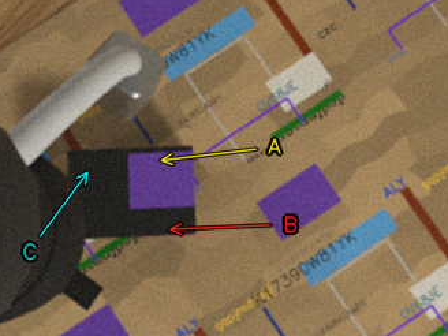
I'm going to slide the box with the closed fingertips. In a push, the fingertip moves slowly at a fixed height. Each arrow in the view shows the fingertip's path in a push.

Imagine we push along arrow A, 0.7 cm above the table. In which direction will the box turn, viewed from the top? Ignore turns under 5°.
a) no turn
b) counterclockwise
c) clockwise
b
